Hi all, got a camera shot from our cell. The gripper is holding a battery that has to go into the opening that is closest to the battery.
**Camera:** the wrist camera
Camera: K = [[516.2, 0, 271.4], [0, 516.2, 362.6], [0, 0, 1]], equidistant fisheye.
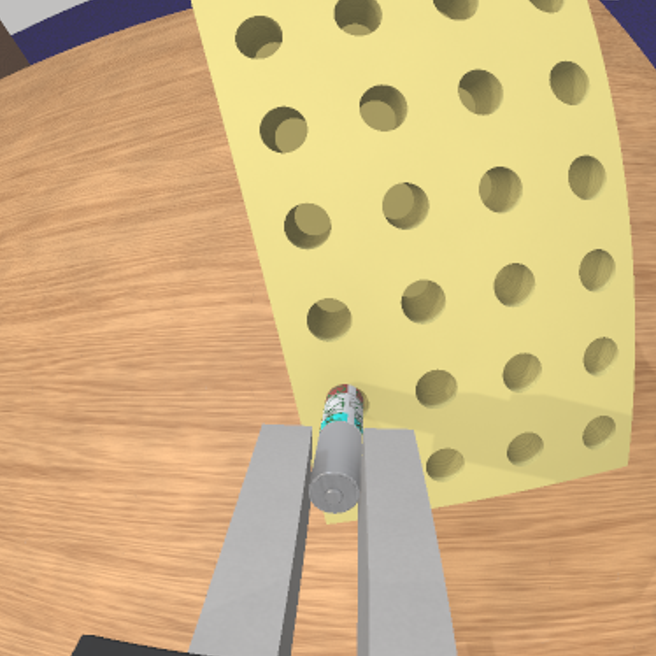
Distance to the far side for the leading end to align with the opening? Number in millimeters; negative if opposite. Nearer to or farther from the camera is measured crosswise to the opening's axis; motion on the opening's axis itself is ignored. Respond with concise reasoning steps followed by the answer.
Leading end at (344, 401), opening at (347, 405)
Gap along the axis ≈ 2.9 mm
Pushed straight in, it lands at (344, 396)
Its miss has a component of 8.9 px to the near side
Scale that way ≈ 3.2 px/mm
Offset = 8.9 / 3.2 = 2.8 mm
Final answer: 2.8
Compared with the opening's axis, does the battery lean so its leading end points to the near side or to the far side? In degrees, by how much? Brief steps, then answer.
If it were straight, the battery would be seen about 25° from end-on
It's seen about 25° from end-on
Its rear end leans 25 - 25 = 0°
Final answer: 0 degrees
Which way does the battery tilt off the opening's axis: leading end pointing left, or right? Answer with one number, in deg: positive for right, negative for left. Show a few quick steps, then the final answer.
Leading end at (344, 401)
30 mm back along its center line: (338, 458)
If it were straight, that would be at (343, 458)
The difference has a component of 5.5 px left
At about 4.45 px/mm, that's 5.5 / 4.45 = 1.2 mm
Its rear end leans asin(1.2 / 30) = 2° that way, so its leading end points right
Final answer: 2
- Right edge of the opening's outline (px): (369, 405)
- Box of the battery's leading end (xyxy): [326, 384, 362, 417]
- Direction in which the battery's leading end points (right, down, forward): [0.18, -0.36, 0.92]
